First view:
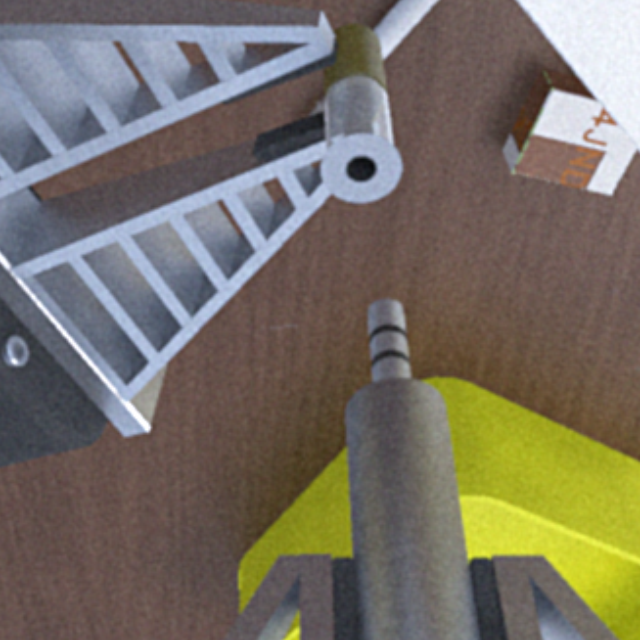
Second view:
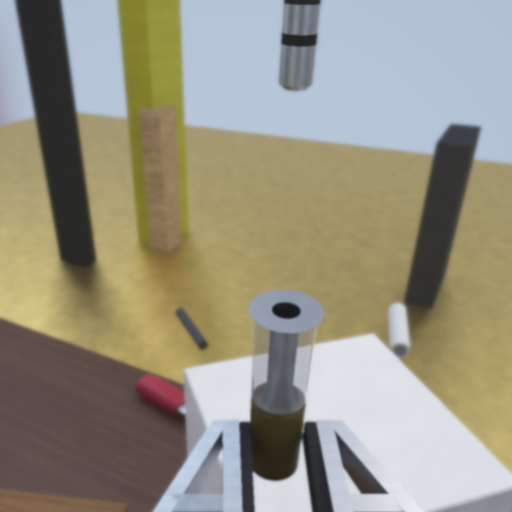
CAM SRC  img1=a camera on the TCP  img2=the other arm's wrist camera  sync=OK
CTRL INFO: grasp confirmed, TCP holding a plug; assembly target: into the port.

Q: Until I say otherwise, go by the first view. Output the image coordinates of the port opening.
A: (361, 168)
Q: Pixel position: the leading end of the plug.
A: (385, 308)
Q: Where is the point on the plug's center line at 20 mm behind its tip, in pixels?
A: (400, 465)
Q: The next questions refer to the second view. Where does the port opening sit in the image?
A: (286, 310)
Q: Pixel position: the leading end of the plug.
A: (295, 88)
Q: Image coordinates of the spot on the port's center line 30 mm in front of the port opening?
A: (308, 61)
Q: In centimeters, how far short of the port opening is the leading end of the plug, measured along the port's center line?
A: 2.72 cm
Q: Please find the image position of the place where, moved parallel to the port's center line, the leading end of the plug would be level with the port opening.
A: (278, 303)
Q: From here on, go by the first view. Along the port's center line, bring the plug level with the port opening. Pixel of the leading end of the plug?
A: (371, 158)
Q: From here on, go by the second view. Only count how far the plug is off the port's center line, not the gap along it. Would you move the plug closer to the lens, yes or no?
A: Yes
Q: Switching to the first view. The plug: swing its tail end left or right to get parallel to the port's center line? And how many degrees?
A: 0°
